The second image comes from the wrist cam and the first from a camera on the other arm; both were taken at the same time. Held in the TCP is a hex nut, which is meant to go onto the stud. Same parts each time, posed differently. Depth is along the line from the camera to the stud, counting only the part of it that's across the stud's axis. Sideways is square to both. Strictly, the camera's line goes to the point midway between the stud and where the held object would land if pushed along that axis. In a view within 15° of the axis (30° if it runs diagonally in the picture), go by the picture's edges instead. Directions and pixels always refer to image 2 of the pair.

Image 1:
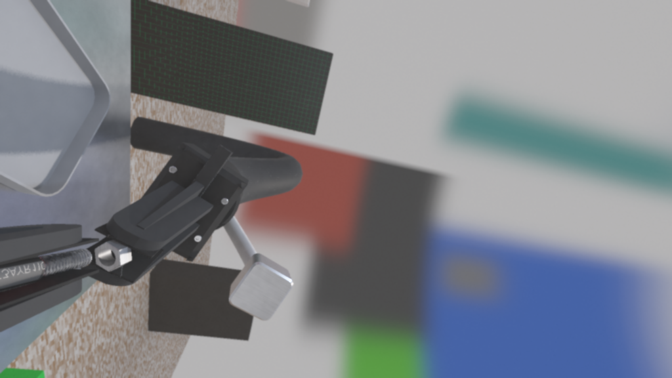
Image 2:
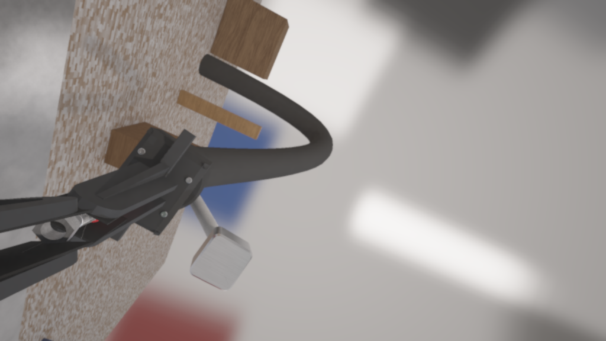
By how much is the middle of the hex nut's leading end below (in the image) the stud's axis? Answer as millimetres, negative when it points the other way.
-1
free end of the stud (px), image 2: (73, 221)
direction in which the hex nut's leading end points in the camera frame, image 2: [-0.30, -0.24, 0.92]

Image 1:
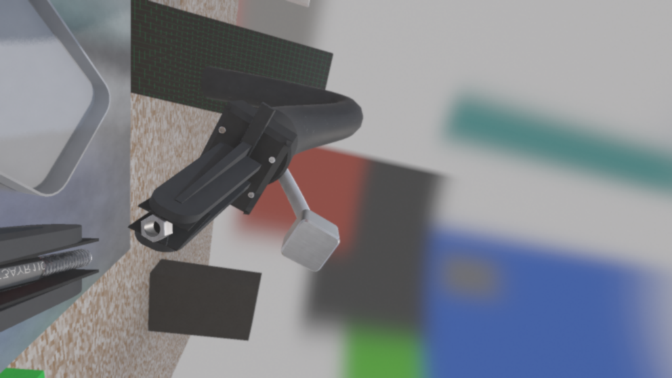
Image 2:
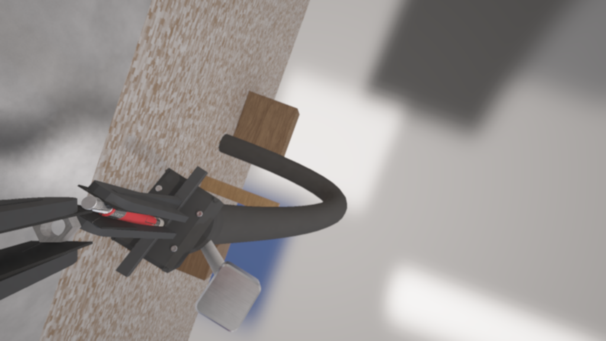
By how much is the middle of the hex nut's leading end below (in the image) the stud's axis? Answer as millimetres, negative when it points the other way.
10
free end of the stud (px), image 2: (88, 202)
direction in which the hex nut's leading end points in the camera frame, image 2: [-0.24, 0.14, 0.96]

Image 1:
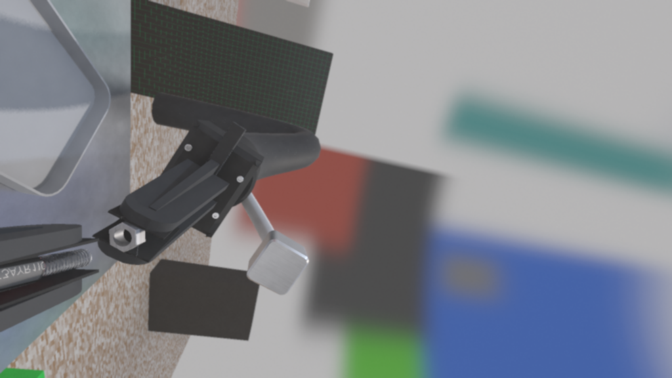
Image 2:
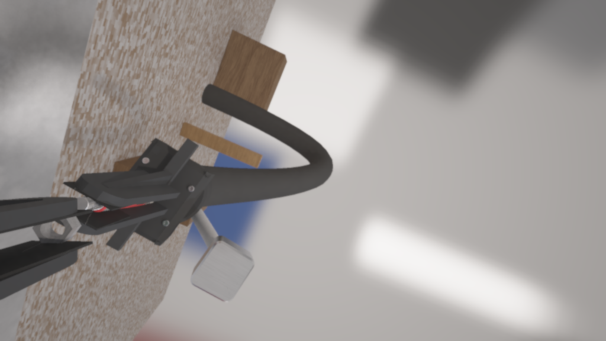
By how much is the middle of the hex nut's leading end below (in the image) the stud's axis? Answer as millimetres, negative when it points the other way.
7
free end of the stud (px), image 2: (79, 204)
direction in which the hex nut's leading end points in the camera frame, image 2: [-0.23, -0.03, 0.97]

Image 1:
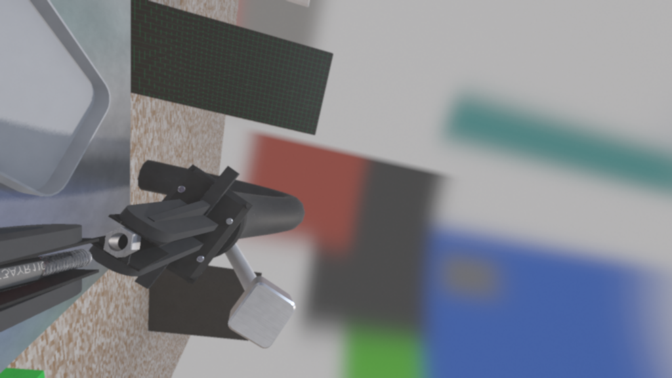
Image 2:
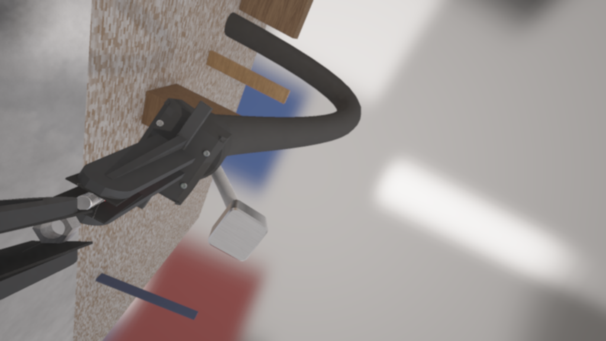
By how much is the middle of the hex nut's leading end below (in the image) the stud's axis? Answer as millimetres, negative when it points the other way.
4
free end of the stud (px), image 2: (82, 203)
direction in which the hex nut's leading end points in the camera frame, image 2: [-0.23, -0.03, 0.97]
